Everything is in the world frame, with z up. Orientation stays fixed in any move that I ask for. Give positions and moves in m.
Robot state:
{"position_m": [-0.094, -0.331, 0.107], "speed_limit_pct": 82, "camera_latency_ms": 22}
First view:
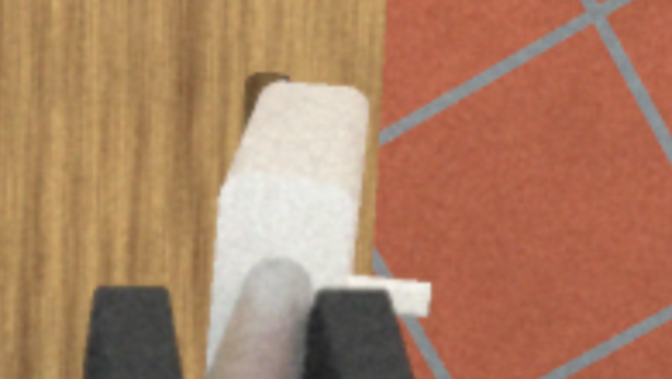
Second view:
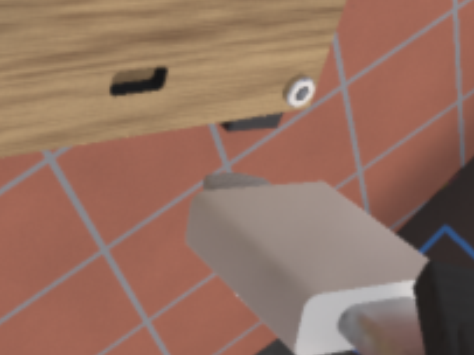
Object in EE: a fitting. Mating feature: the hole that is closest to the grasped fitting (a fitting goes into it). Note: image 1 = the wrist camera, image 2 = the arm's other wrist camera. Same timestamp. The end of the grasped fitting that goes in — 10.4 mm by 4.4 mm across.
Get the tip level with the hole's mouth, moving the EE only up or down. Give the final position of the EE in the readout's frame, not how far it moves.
[-0.094, -0.331, 0.080]
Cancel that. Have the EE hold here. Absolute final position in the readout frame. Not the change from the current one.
[-0.094, -0.331, 0.107]
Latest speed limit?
82%
